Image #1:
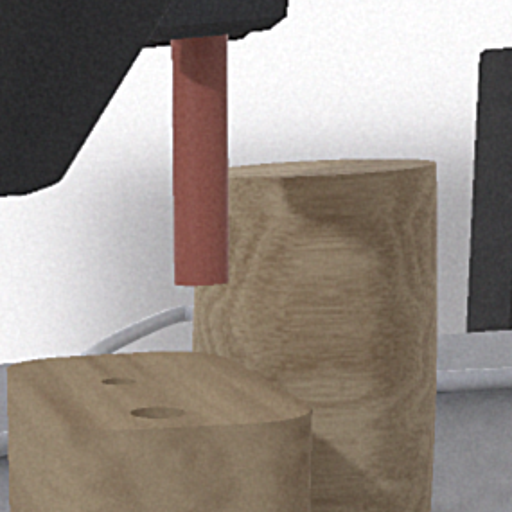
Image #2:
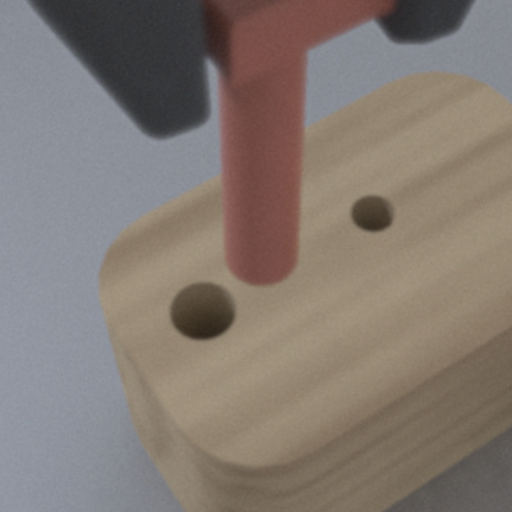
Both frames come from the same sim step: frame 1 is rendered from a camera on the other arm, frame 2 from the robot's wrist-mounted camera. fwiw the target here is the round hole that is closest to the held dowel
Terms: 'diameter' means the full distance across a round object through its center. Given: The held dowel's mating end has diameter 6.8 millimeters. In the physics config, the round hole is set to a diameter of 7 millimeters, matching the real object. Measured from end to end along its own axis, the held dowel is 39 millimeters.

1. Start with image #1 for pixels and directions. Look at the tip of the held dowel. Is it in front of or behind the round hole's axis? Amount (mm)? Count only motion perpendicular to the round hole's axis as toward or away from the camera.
Behind, 5.2 mm

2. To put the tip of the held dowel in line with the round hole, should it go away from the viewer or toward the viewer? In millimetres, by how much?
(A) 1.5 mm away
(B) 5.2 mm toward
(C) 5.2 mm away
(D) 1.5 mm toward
B

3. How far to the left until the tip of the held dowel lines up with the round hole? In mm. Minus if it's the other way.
5.3

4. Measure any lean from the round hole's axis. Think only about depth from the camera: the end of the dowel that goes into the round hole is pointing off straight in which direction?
Toward the camera

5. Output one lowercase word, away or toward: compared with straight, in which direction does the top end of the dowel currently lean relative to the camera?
away

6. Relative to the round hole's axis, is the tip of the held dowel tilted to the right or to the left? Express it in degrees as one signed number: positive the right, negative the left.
1
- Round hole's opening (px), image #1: [157, 412]
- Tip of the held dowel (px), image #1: [201, 283]
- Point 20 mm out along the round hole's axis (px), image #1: [158, 259]
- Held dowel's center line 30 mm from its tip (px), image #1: [199, 46]
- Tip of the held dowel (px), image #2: [261, 255]
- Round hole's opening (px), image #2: [203, 310]
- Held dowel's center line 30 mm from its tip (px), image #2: [262, 25]
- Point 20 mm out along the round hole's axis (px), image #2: [188, 201]
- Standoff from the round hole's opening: 16.1 mm
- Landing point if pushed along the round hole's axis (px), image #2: [266, 339]
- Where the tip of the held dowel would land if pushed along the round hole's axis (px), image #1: [200, 404]
